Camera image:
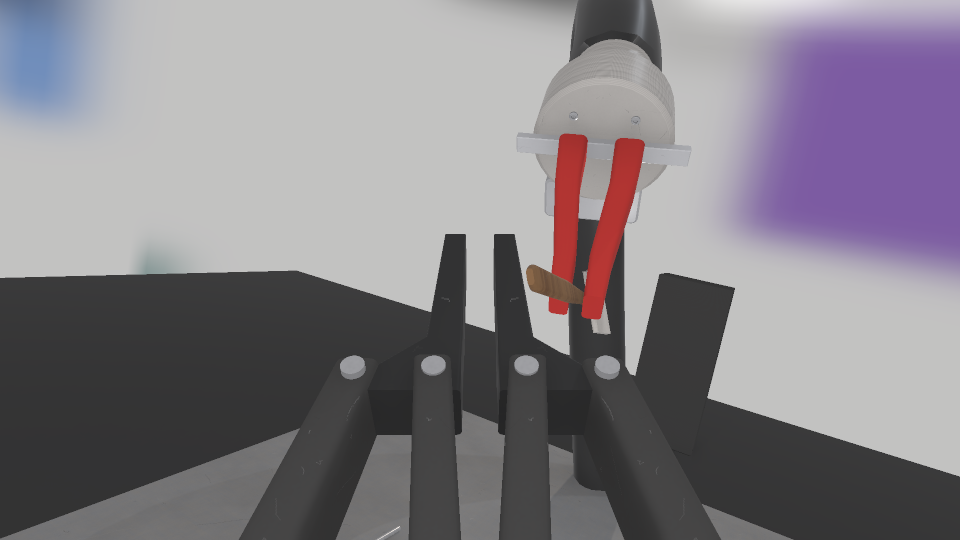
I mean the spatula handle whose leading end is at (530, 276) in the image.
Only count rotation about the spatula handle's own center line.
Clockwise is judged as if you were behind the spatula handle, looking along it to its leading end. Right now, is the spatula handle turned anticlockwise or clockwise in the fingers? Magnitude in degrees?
17 deg clockwise
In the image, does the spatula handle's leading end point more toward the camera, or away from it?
Toward
